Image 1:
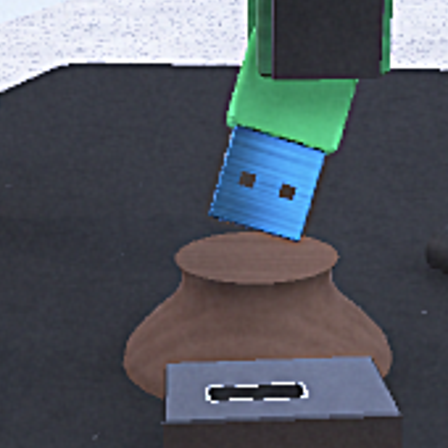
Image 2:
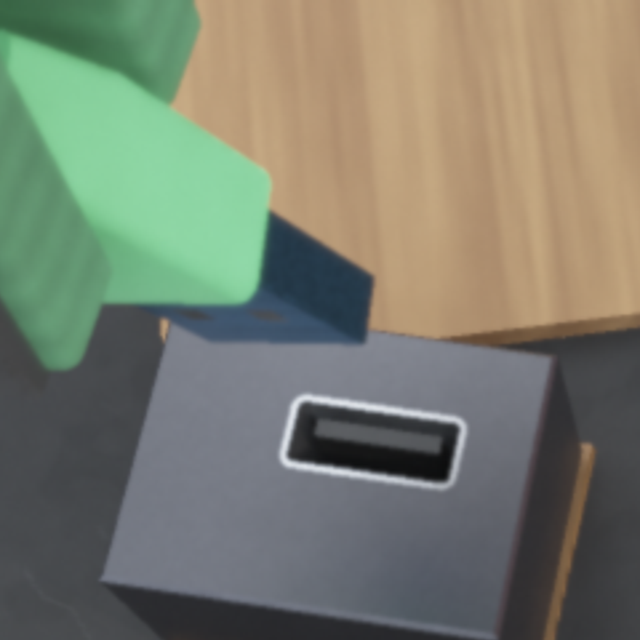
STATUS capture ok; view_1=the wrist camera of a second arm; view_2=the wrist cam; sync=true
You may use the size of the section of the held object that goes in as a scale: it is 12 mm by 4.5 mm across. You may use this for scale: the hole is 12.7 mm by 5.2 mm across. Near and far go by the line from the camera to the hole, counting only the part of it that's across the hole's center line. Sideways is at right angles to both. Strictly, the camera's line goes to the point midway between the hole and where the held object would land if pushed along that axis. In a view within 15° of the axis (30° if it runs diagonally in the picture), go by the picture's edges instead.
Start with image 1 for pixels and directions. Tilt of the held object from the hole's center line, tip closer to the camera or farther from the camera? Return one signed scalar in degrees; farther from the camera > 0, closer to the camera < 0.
-13

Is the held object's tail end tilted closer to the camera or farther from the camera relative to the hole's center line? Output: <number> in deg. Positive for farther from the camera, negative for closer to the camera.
13

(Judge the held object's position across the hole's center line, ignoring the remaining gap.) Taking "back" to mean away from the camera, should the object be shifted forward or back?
forward

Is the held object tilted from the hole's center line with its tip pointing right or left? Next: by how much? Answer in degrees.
17° left
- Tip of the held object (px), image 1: (253, 229)
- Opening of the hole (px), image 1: (256, 392)
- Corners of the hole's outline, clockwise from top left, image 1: (208, 387), (301, 384), (306, 397), (209, 400)
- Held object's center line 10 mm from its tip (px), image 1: (275, 154)
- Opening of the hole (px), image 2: (373, 442)
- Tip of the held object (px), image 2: (292, 309)
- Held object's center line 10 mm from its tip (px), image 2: (188, 252)
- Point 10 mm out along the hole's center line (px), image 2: (341, 381)
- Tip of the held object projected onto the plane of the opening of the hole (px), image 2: (370, 455)
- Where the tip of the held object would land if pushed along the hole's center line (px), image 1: (255, 389)
